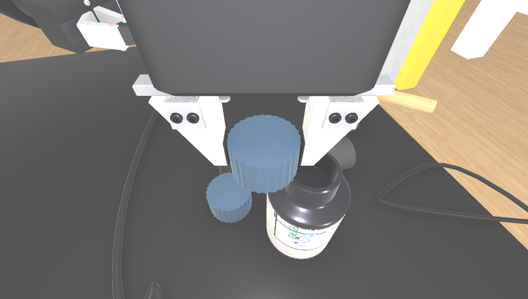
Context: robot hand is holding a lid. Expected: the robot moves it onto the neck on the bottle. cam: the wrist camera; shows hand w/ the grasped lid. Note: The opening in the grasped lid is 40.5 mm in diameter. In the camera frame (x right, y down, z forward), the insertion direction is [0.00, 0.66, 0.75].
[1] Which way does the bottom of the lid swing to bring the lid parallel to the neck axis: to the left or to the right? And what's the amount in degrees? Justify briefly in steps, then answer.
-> Bottom at x=264, y=165
20 mm back along its center line: x=263, y=145
If it were straight, that would be at x=264, y=145
The difference has a component of 0.6 px to the left
At about 1.58 px/mm, that's 0.6 / 1.58 = 0.4 mm
Its upper end leans asin(0.4 / 20) = 1° that way, so its bottom points to the right
Final answer: Left, 1°
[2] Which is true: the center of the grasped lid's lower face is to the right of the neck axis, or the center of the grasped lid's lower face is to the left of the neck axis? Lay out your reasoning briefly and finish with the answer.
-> Bottom at x=264, y=165, neck at x=313, y=167
Gap along the axis ≈ 0.5 mm
Pushed straight on, it lands at x=264, y=165
Its miss has a component of 49.2 px to the left
Scale that way ≈ 1.45 px/mm
Offset = 49.2 / 1.45 = 33.9 mm
Final answer: Left
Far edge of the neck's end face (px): x=314, y=147
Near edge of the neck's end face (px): x=312, y=191
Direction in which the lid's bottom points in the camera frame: [0.02, 0.67, 0.75]
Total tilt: 1°
